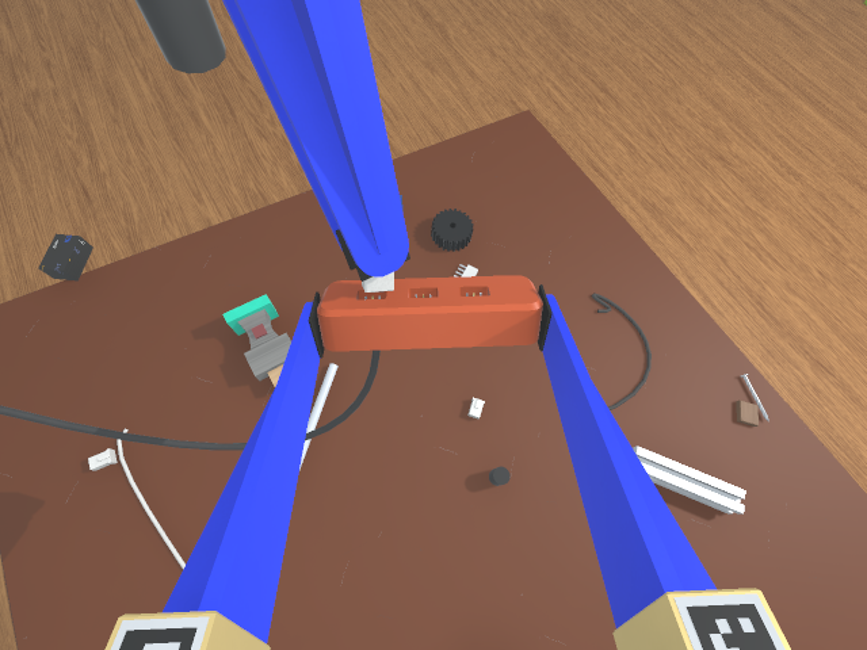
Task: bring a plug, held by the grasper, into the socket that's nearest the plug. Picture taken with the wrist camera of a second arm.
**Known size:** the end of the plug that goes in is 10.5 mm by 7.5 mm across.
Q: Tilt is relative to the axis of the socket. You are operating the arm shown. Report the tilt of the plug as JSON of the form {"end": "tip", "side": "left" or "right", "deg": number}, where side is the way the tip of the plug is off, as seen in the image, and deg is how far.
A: {"end": "tip", "side": "left", "deg": 5}

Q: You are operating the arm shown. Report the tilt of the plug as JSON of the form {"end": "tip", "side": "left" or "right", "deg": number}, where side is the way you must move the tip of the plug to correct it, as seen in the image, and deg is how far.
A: {"end": "tip", "side": "right", "deg": 5}

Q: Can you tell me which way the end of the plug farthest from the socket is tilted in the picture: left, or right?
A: Right

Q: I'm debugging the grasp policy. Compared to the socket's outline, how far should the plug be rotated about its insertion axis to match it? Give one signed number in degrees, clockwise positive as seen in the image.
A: 16°

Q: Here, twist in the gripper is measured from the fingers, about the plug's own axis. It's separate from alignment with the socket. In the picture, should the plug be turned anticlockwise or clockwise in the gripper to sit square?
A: anticlockwise

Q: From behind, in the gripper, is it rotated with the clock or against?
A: with

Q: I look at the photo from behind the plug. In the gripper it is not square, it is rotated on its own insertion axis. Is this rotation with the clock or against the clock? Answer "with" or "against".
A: with

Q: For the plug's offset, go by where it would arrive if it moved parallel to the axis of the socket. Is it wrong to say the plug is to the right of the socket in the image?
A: No

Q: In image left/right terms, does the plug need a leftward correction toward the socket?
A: Yes
